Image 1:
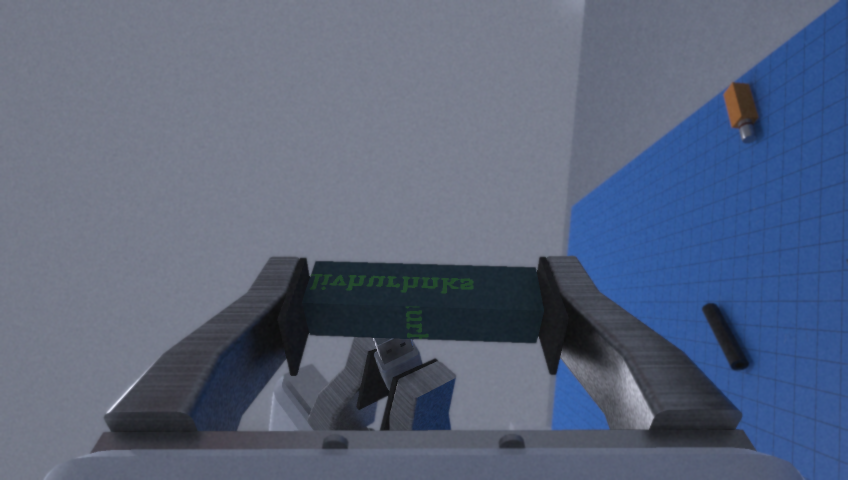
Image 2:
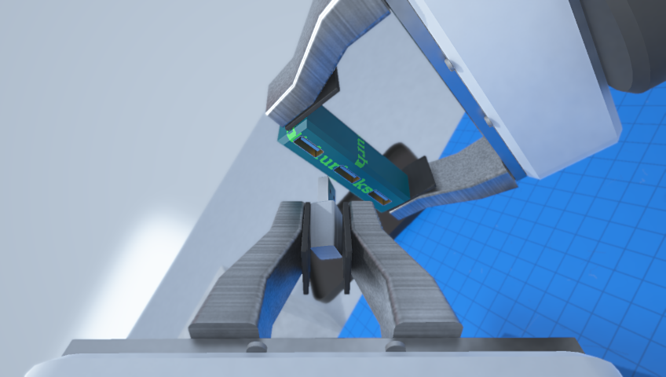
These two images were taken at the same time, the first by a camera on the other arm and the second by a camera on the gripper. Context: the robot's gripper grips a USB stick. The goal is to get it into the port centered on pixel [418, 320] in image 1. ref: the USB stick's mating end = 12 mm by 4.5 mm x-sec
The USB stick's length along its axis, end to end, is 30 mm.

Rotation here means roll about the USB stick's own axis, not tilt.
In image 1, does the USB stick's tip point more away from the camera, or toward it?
toward
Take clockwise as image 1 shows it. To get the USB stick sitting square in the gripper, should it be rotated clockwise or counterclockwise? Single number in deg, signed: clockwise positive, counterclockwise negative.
-16
